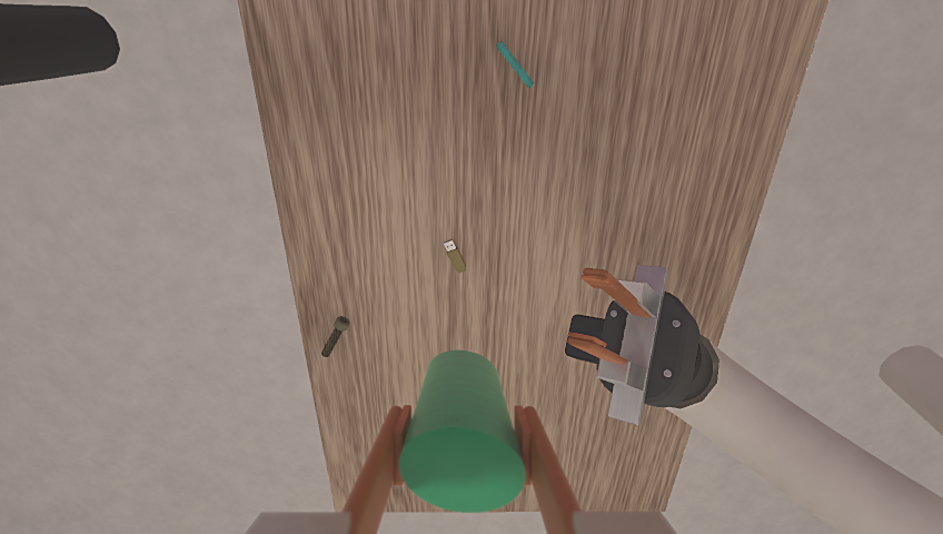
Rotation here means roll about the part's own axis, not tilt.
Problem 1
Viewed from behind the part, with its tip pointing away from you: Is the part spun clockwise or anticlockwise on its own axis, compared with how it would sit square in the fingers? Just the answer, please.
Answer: Clockwise

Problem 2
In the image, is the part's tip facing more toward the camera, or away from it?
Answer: Away

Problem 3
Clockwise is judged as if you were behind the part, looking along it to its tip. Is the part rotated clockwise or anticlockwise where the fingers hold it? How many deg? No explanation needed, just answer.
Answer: Clockwise, 10.2°

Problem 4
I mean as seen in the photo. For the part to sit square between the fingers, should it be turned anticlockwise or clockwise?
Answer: Anticlockwise
